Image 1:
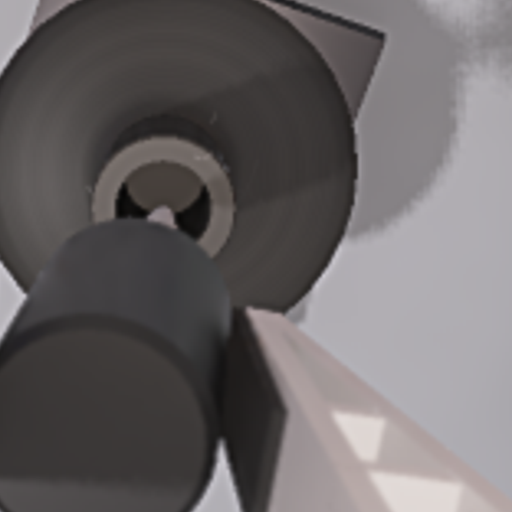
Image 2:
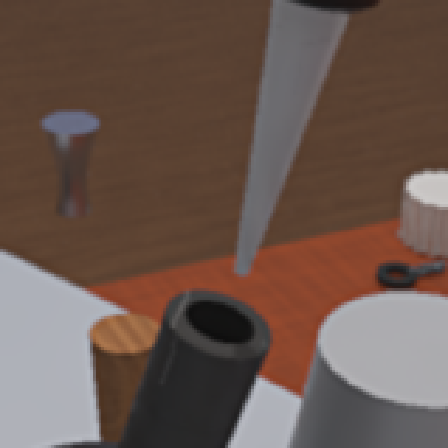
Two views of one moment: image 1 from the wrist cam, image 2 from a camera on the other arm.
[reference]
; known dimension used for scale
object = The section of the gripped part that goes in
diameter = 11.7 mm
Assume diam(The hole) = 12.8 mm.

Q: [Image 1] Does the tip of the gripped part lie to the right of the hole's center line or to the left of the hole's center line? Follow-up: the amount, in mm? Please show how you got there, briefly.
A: Tip at (163, 215), hole at (163, 208)
Gap along the axis ≈ 10.8 mm
Pushed straight in, it lands at (163, 206)
Its miss has a component of 0.5 px to the right
Scale that way ≈ 7.63 px/mm
Offset = 0.5 / 7.63 = 0.1 mm
=> 0.1 mm right
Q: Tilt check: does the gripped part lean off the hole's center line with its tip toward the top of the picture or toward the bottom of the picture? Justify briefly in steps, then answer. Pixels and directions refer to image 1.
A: Tip at (163, 215)
50 mm back along its center line: (130, 316)
If it were straight, that would be at (160, 276)
The difference has a component of 40.1 px toward the bottom of the picture
At about 10.32 px/mm, that's 40.1 / 10.32 = 3.9 mm
Its tail end leans asin(3.9 / 50) = 4° that way, so its tip points toward the top of the picture
=> Up
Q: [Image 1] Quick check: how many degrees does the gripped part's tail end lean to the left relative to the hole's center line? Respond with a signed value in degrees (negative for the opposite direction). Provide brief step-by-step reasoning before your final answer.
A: Tip at (163, 215)
50 mm back along its center line: (130, 316)
If it were straight, that would be at (160, 276)
The difference has a component of 29.6 px to the left
At about 10.55 px/mm, that's 29.6 / 10.55 = 2.8 mm
Its tail end leans asin(2.8 / 50) = 3° that way, so its tip points to the right
=> 3
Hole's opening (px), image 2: (220, 321)
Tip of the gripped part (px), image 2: (241, 272)
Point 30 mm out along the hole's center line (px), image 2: (277, 173)
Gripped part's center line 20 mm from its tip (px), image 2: (269, 165)
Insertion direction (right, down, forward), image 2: [-0.29, 0.75, 0.59]
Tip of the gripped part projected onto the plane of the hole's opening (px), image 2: (221, 322)
